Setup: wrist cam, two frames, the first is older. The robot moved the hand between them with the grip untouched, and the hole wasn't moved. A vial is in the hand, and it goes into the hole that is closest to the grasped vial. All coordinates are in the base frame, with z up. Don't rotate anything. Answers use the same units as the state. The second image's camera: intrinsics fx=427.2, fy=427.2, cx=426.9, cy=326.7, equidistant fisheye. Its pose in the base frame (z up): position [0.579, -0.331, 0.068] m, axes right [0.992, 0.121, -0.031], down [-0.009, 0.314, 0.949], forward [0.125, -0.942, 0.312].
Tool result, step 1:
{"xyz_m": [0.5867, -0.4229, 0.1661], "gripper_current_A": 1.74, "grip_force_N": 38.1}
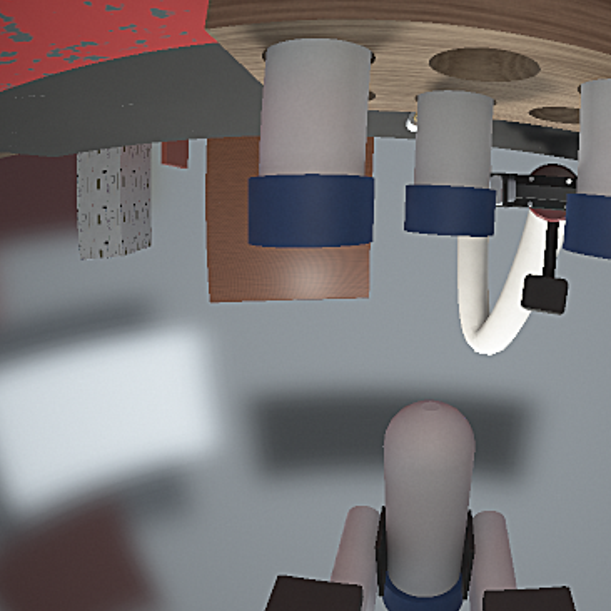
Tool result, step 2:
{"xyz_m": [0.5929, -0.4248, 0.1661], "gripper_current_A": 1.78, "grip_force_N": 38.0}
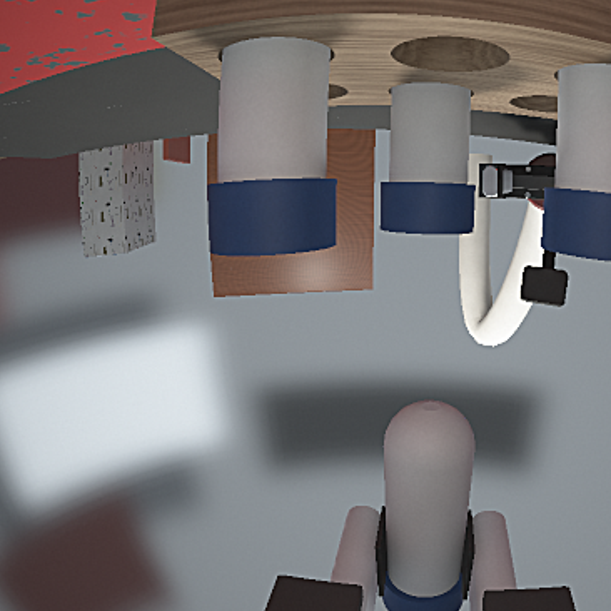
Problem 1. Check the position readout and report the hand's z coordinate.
0.1661
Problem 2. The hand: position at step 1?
[0.5867, -0.4229, 0.1661]
